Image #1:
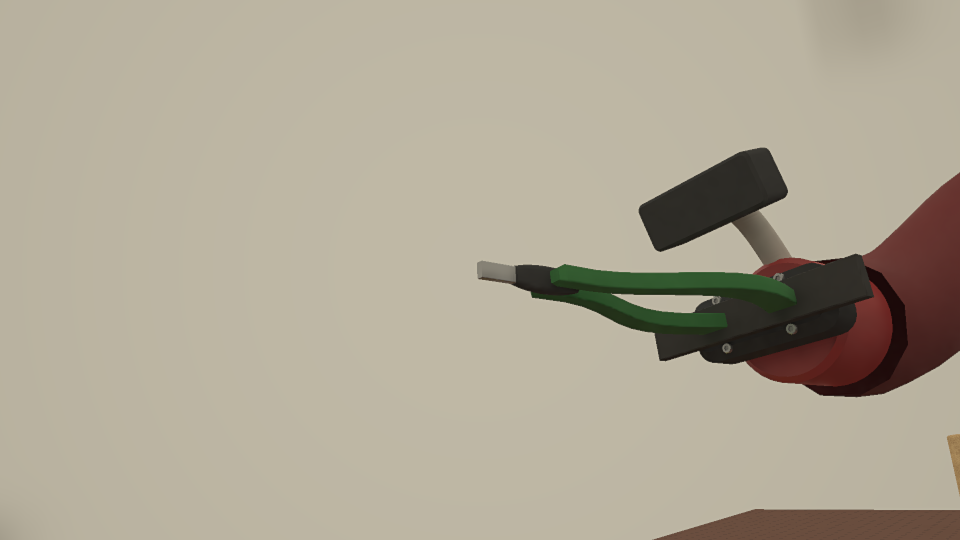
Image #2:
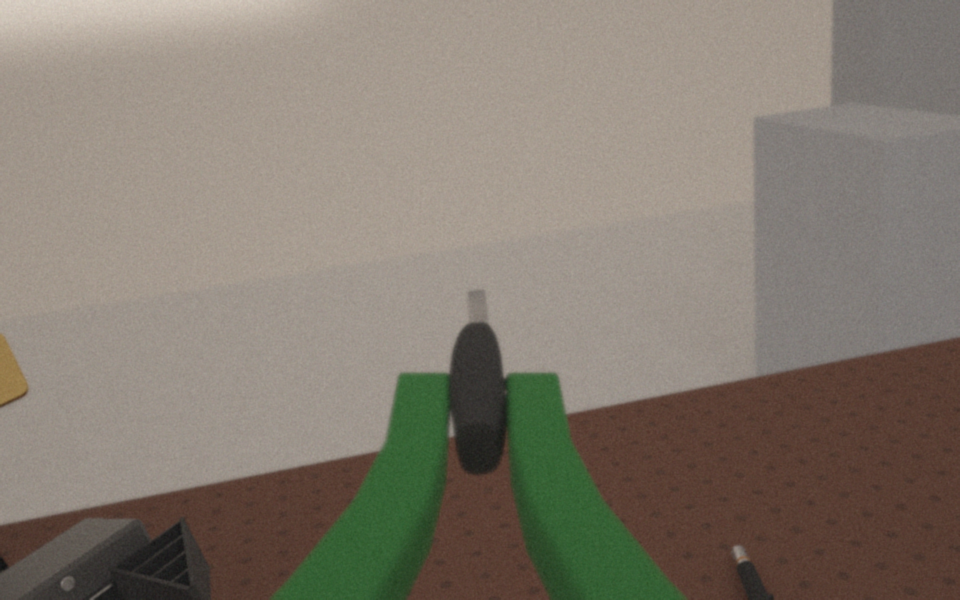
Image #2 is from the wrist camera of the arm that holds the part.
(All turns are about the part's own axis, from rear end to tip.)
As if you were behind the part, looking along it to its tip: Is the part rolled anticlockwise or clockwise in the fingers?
anticlockwise

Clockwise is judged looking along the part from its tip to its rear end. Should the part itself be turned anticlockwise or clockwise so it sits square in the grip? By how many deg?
anticlockwise, 6°
